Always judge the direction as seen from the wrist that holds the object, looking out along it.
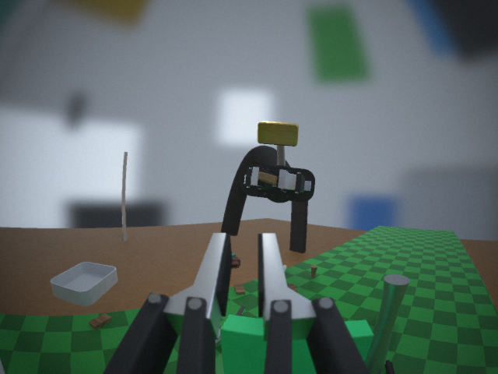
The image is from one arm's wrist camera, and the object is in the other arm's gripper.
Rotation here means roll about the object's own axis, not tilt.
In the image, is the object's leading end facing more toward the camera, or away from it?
Toward
